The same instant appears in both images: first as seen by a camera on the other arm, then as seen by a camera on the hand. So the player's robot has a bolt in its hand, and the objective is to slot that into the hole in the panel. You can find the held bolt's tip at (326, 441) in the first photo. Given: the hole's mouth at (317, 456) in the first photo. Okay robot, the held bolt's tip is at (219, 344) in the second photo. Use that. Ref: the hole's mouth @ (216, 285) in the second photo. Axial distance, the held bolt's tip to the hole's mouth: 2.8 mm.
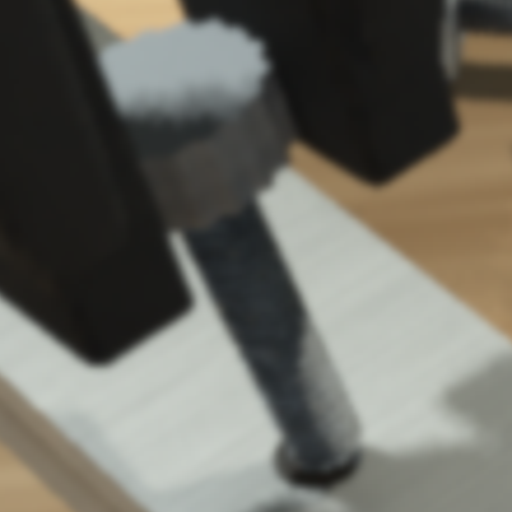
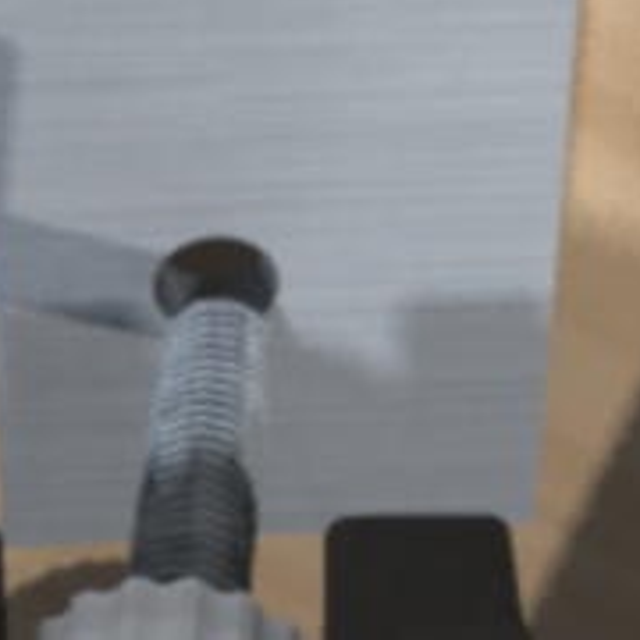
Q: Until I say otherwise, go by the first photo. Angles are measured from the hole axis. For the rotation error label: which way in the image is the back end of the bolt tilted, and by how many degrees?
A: Left, 10°

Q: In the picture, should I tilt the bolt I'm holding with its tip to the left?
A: Yes

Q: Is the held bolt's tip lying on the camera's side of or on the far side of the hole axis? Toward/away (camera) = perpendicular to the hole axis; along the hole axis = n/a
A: Camera's side

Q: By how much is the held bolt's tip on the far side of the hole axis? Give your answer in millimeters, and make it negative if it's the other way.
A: -1.3

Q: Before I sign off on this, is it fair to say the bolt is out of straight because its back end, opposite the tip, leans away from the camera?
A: Yes

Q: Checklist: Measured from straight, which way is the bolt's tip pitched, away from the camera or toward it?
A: The tip is pitched 4° toward the camera.

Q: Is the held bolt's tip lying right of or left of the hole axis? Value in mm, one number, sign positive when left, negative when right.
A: -0.8

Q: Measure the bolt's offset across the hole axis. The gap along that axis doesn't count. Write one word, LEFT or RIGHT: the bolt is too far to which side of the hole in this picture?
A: RIGHT

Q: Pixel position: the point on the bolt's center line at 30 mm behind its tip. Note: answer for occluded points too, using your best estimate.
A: (175, 128)

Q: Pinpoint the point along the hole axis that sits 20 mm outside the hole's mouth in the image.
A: (278, 264)

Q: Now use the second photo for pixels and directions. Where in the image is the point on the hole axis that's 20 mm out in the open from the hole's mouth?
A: (233, 578)

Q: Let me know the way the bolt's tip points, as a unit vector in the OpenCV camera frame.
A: [0.04, -0.34, 0.94]

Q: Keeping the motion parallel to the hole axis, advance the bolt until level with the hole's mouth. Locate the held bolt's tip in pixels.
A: (217, 306)

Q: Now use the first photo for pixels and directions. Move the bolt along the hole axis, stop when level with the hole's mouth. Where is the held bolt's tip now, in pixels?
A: (331, 466)
